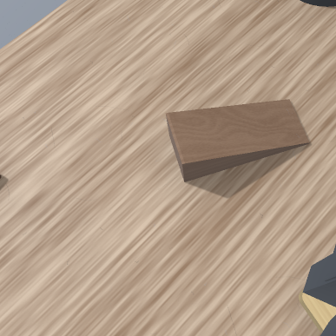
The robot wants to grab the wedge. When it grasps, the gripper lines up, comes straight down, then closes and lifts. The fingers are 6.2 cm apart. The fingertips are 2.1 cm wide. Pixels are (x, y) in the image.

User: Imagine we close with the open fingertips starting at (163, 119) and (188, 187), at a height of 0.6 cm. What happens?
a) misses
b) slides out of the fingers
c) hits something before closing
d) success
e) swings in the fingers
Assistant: d
